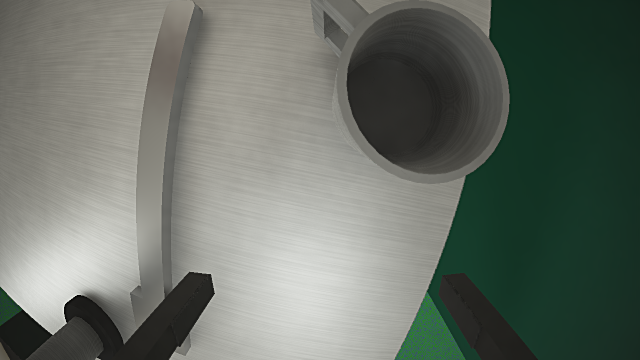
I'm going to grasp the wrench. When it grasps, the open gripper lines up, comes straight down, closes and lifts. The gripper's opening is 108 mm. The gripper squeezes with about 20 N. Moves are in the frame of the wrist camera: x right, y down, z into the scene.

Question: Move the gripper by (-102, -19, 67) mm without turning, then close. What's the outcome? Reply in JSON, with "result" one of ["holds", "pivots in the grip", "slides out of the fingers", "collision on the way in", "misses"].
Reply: {"result": "holds"}

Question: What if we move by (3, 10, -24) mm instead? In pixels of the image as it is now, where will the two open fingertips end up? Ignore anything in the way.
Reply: (202, 326) and (464, 325)

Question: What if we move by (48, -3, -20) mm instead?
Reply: (311, 300) and (539, 277)

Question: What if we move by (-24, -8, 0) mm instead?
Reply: (168, 264) and (392, 274)

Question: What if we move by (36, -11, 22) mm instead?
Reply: (291, 253) and (479, 246)

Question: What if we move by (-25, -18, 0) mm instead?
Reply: (164, 244) and (391, 252)

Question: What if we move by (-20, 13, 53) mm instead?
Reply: (215, 271) and (376, 276)

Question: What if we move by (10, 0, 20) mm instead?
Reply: (243, 272) and (441, 270)
